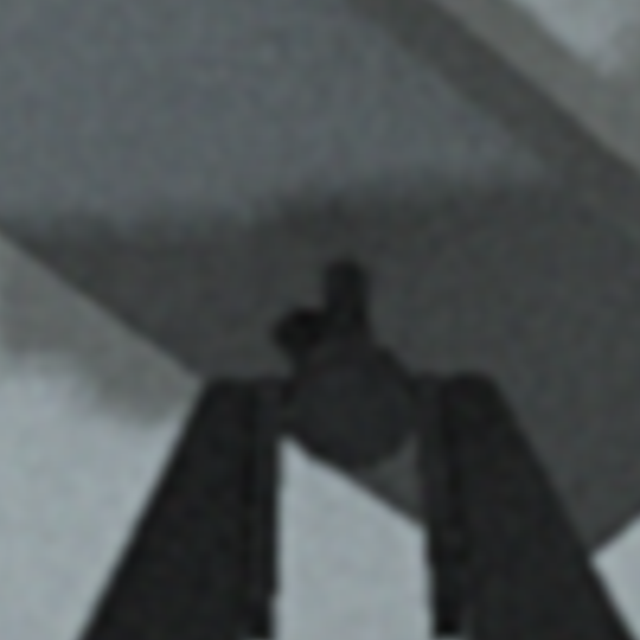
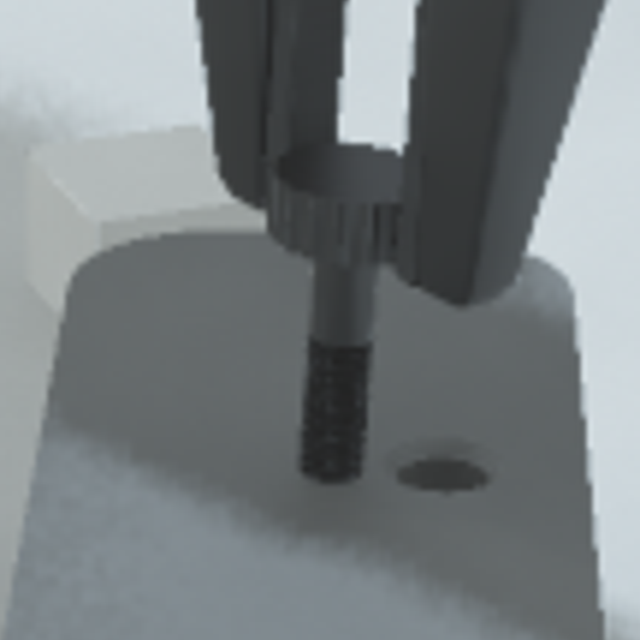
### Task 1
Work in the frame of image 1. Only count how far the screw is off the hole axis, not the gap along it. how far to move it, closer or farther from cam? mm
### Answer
farther, 5.9 mm

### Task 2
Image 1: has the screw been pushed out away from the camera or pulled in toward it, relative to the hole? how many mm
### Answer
pulled in toward the camera, 5.9 mm

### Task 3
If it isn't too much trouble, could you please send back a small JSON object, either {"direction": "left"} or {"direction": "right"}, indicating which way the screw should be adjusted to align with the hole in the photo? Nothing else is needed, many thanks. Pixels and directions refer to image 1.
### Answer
{"direction": "left"}

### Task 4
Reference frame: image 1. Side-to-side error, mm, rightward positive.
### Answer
3.6 mm

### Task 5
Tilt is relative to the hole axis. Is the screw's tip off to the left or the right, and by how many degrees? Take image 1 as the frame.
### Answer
The right, 2.6°

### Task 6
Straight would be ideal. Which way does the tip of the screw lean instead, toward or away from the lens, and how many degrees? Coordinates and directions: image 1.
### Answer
Toward the lens, 2.3°

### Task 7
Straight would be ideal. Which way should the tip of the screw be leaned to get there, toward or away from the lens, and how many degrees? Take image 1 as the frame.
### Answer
Away from the lens, 2.3°

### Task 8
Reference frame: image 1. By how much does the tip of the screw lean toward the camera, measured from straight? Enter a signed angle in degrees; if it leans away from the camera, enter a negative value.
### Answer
2.3°
